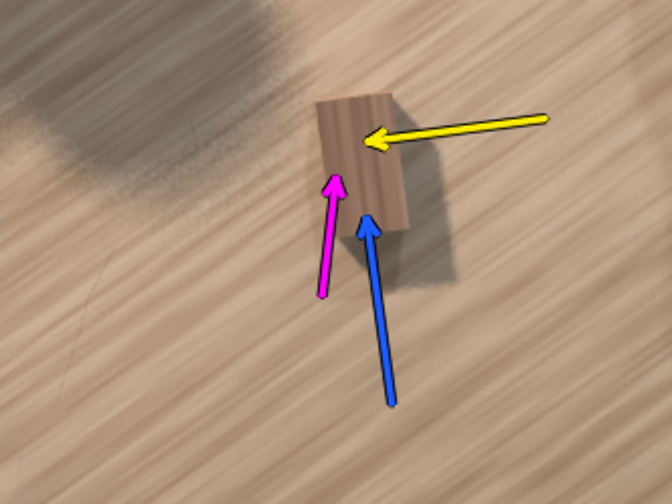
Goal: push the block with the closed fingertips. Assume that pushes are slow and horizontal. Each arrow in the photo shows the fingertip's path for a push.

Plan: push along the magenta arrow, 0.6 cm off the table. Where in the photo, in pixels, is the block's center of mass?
(360, 162)

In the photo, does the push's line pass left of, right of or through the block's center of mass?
Left of it

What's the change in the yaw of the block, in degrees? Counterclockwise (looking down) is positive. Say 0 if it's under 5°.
-29
